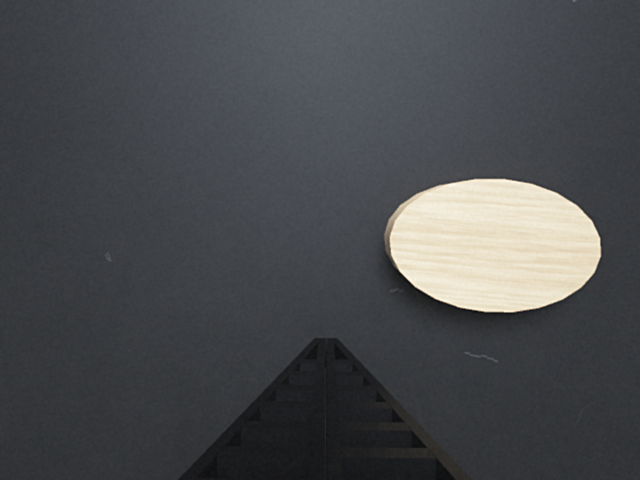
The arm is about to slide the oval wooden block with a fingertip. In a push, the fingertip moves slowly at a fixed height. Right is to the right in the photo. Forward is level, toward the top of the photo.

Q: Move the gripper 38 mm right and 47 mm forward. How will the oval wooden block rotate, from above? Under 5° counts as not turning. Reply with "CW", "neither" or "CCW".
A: CW

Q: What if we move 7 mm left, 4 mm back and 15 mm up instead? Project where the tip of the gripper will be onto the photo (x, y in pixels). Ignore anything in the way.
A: (309, 368)
